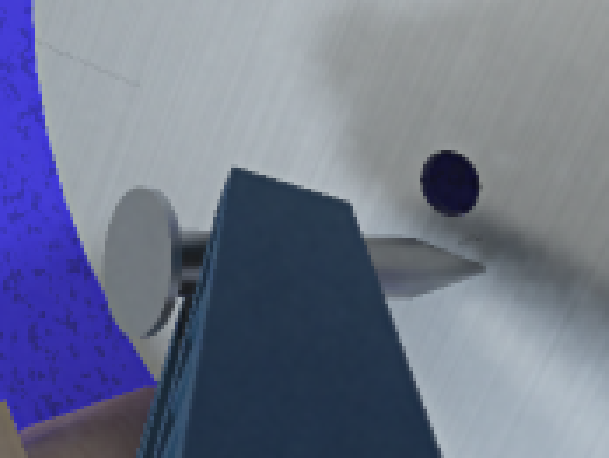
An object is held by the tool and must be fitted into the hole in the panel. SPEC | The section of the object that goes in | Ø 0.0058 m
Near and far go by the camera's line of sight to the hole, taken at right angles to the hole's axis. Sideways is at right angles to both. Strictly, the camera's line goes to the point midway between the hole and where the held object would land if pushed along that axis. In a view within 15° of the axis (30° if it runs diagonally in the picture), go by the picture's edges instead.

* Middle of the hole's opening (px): (450, 183)
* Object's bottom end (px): (483, 269)
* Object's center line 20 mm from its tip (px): (307, 265)
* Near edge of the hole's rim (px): (476, 170)
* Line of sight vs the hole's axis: 31°
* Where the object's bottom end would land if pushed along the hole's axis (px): (490, 265)
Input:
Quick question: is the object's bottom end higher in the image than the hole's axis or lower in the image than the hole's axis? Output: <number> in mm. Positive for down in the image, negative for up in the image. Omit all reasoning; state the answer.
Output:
8.9
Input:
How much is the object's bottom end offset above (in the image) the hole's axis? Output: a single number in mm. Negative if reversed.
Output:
-8.9
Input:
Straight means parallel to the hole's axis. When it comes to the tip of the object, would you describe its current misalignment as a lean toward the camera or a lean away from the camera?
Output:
Toward
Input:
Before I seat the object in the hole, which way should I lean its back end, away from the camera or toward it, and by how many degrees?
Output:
Toward the camera, by 19 degrees.
